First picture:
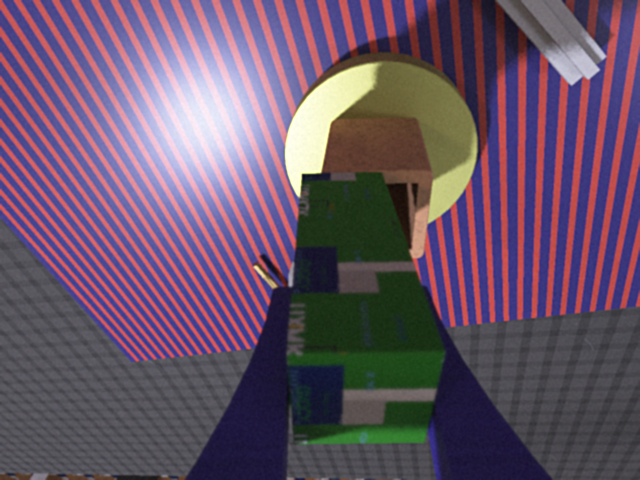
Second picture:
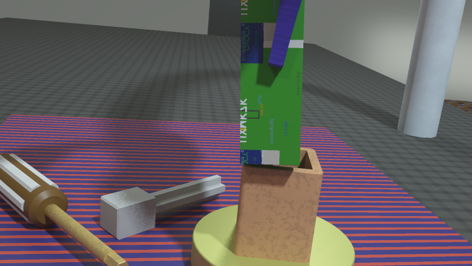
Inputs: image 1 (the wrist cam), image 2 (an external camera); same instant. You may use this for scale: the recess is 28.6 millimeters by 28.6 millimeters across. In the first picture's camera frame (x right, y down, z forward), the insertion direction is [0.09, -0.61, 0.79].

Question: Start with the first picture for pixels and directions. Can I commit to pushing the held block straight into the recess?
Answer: Not yet. Swing the held block's back end 5.9° left and 5.4° away from the camera, pivoting on its tip. Roll it 2.8° counterclockwise, as seen from its back end. Shift the held block 12.1 mm right and 5.8 mm away from the camera. Then guide it straight in.
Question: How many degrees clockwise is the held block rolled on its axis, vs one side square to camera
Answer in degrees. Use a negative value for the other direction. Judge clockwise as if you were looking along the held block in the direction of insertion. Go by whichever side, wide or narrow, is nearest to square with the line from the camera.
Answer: +6.7
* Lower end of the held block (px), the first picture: x=340, y=208
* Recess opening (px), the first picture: x=374, y=218
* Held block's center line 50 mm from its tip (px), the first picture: x=351, y=303
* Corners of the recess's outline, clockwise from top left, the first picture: x=333, y=183, x=418, y=183, x=411, y=249, x=336, y=248
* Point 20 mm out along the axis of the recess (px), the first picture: x=375, y=253
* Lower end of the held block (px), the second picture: x=270, y=158
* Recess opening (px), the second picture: x=281, y=156
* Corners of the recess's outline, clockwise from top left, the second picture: x=253, y=145, x=306, y=150, x=312, y=169, x=252, y=163
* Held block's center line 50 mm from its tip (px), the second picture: x=272, y=50
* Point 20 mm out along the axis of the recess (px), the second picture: x=286, y=118
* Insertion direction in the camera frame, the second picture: [-0.09, 0.96, 0.28]
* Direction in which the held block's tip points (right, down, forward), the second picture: [-0.01, 0.98, 0.18]
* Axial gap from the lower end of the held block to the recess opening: 2.7 mm
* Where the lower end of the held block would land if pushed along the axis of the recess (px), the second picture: x=269, y=163
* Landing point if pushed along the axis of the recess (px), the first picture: x=341, y=203
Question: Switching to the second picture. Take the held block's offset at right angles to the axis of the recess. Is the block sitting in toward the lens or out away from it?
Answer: in
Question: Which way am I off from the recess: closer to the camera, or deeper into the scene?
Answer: Closer to the camera.
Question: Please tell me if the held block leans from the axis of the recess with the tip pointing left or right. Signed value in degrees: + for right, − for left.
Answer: +5.6
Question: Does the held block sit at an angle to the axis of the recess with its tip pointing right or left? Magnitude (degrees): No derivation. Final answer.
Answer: Right, 5.6°
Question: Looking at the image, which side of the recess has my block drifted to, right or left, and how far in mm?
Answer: Left, 5.2 mm
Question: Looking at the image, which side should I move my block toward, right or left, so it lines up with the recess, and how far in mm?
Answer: Right, 5.2 mm
